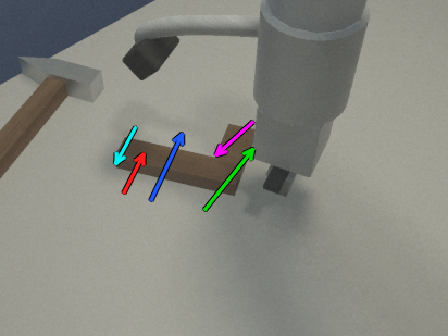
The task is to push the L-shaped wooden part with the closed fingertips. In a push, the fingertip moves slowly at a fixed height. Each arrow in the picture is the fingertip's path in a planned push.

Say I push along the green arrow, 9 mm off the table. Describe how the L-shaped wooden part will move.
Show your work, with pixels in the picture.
The push goes from (205, 209) to (252, 149).
In the picture, it goes mostly up.
The center of mass is at (194, 160).
The push's line passes right of the center of mass.
Pushing up, right of the center of mass, turns it counterclockwise.
Answer: It slides, and turns counterclockwise by about 40° (seen from above).
